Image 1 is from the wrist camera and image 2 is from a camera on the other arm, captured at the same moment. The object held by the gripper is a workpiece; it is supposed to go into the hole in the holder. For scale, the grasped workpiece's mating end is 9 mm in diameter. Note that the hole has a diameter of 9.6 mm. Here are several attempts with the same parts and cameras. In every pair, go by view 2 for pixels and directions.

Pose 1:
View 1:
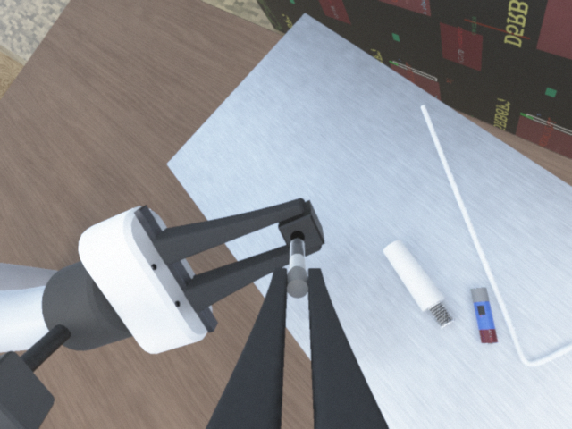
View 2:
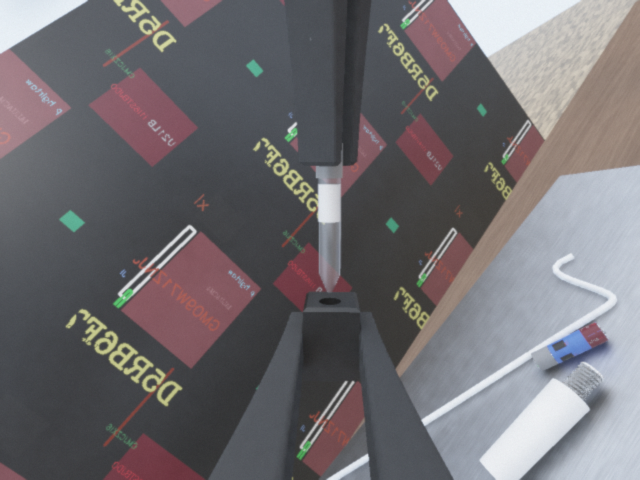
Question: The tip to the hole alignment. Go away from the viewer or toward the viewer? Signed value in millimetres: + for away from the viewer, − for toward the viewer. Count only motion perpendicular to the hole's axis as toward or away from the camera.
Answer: 0.1
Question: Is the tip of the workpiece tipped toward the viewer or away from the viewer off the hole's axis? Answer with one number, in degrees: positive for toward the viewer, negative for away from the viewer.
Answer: 0
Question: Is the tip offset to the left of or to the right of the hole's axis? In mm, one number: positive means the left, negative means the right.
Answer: 0.1
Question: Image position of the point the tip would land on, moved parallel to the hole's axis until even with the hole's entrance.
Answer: (329, 301)

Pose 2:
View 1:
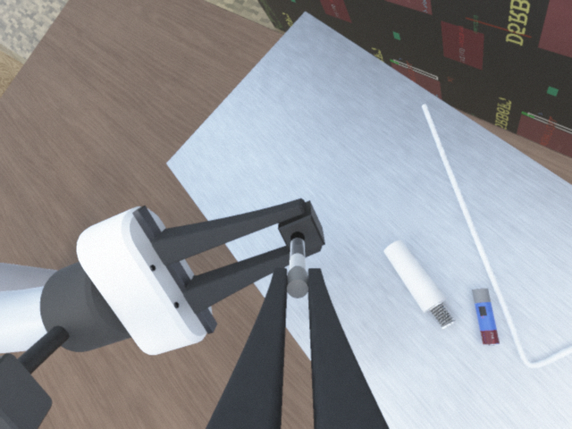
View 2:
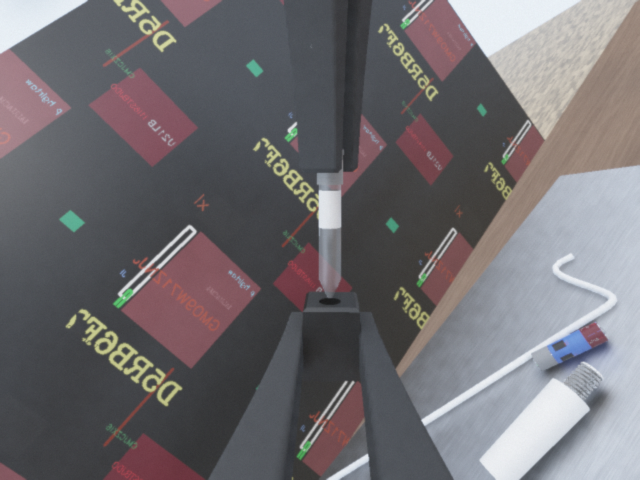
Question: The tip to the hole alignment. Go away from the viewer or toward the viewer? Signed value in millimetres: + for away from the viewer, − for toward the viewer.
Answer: 0.0
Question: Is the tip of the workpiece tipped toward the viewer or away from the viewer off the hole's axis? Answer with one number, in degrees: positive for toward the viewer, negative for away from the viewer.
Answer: 0
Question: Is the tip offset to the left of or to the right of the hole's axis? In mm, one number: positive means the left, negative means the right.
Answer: 0.0
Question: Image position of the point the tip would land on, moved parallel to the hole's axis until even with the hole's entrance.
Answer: (329, 301)

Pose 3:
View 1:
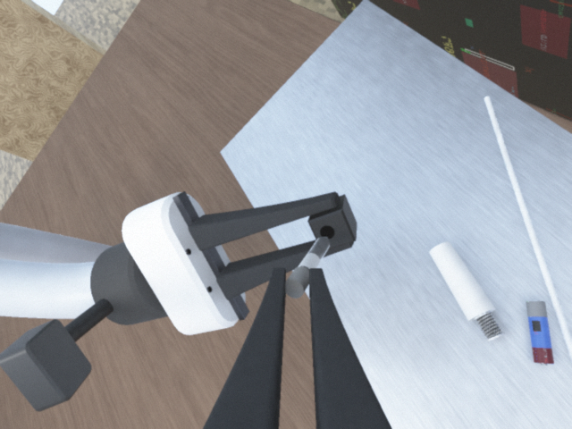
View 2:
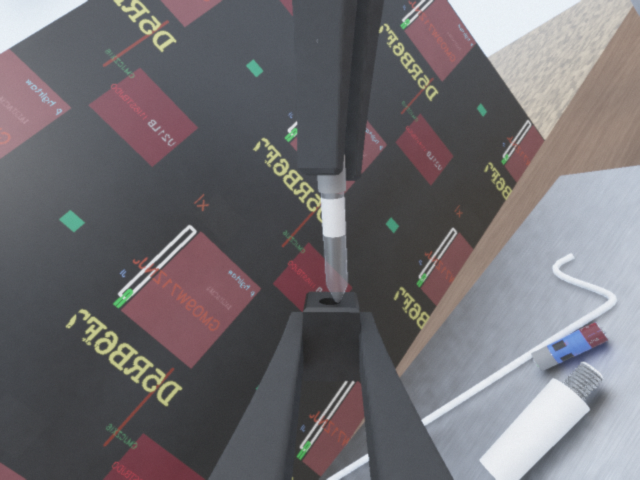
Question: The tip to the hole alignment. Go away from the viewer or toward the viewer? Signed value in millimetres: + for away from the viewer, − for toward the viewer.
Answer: 1.9
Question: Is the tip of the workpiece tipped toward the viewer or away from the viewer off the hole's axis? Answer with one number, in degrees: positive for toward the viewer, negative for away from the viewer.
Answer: -9
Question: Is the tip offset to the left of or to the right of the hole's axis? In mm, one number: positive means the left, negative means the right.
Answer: -3.4
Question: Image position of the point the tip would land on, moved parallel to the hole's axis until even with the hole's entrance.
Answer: (337, 302)

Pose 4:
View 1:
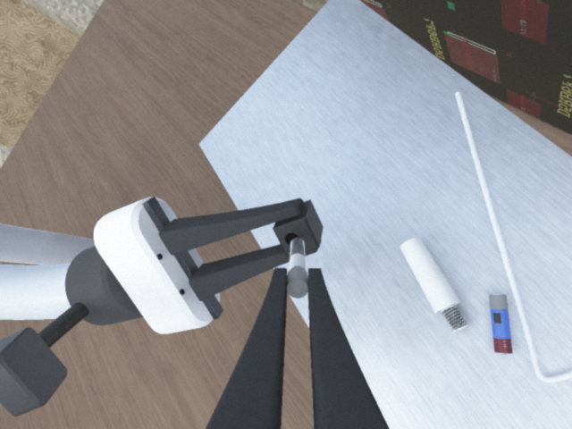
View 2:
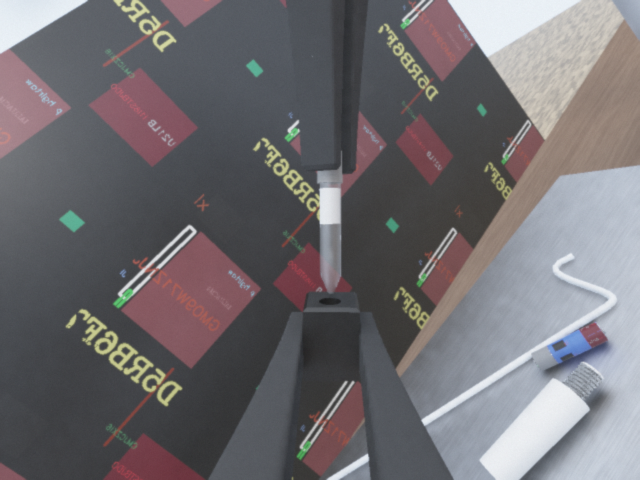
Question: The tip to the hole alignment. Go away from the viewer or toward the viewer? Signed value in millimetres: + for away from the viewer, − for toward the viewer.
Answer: -4.4
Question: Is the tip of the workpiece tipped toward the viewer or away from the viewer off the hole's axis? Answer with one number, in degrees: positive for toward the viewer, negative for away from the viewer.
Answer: 9
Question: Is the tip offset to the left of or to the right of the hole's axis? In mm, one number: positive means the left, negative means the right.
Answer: -0.5
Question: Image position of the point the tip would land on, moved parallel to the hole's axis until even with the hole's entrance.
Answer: (331, 298)

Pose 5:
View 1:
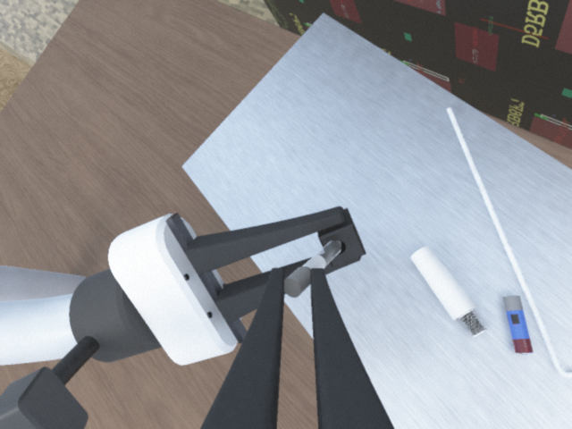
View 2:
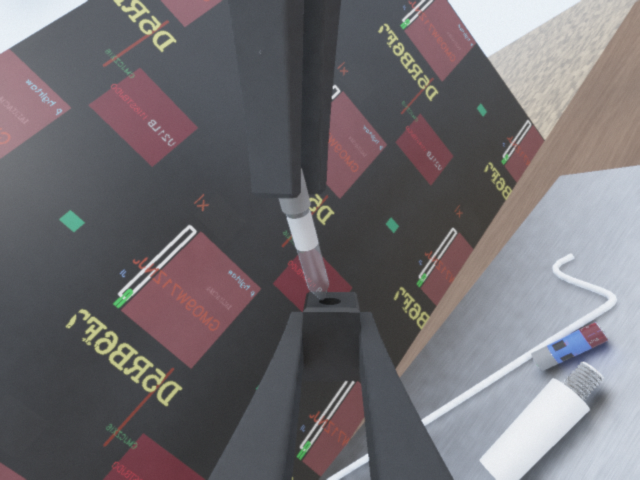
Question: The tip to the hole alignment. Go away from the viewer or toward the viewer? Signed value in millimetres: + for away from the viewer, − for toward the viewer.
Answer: -1.9
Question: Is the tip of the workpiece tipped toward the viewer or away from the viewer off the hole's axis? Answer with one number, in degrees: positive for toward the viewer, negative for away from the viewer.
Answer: -26
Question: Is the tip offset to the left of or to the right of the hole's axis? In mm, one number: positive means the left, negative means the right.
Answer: 3.3
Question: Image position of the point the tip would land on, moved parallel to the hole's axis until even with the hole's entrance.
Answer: (322, 299)

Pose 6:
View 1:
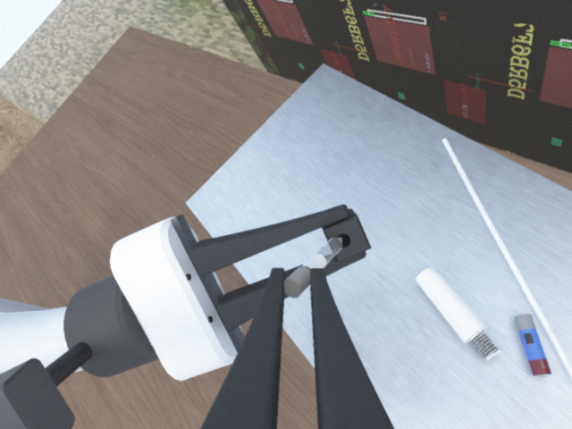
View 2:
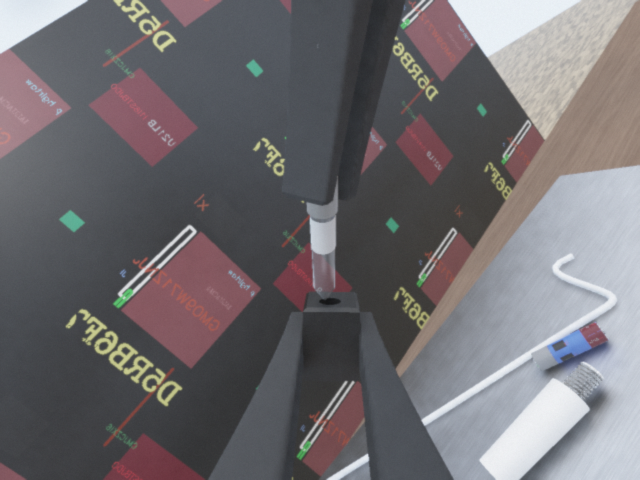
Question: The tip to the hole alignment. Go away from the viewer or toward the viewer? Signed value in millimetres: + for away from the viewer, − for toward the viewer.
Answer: 1.0
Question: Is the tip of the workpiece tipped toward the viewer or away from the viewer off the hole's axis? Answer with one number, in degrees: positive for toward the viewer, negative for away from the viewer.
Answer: -32
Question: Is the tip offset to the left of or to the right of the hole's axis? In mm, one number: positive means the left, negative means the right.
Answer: 2.2
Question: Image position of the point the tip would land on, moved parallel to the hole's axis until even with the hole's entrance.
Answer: (324, 302)
